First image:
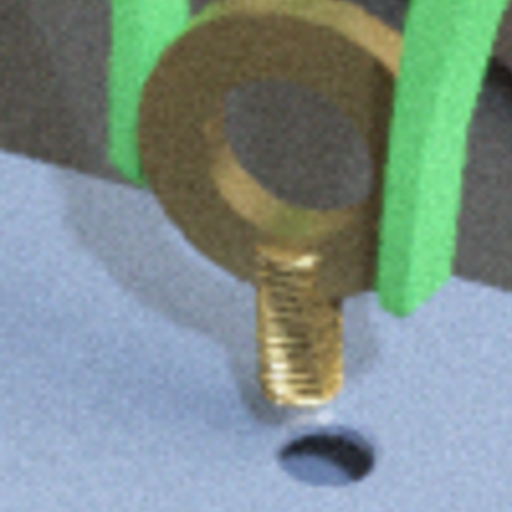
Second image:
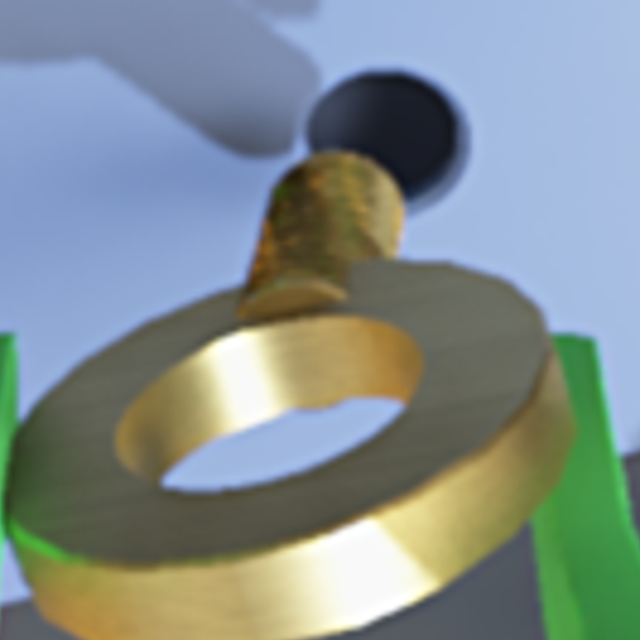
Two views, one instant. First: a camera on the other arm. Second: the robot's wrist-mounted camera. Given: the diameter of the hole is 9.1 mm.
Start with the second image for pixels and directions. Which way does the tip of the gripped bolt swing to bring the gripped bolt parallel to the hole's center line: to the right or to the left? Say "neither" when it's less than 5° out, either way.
Left

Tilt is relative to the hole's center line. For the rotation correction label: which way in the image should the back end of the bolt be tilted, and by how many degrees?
Right, 7°

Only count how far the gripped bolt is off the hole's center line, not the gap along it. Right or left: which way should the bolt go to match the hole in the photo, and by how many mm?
Right, 2.9 mm

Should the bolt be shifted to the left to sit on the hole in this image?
No

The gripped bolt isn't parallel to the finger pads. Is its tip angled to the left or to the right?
Right

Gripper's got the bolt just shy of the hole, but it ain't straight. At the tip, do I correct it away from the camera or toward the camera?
Toward

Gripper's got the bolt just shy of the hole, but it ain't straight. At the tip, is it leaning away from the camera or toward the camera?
Away
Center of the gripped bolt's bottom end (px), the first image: (301, 385)
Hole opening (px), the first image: (326, 449)
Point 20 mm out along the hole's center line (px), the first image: (340, 280)
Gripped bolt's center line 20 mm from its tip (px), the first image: (297, 196)
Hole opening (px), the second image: (382, 143)
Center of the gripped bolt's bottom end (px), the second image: (335, 212)
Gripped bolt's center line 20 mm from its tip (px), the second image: (294, 390)
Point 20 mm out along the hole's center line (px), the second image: (395, 325)
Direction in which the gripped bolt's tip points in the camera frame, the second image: [0.12, -0.42, 0.90]
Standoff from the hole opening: 6.7 mm
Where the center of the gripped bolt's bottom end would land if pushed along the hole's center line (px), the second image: (333, 155)
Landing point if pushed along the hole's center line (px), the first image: (296, 440)

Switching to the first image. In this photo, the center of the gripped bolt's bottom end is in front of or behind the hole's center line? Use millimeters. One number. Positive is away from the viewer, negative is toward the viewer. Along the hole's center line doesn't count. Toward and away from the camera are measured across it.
0.9

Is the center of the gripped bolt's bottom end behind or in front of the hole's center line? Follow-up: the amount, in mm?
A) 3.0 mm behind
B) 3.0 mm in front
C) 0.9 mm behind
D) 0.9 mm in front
C

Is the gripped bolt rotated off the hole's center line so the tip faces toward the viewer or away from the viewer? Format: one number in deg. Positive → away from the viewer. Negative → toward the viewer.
-6

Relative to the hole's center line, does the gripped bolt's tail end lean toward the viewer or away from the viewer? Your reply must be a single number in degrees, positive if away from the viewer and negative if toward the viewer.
6
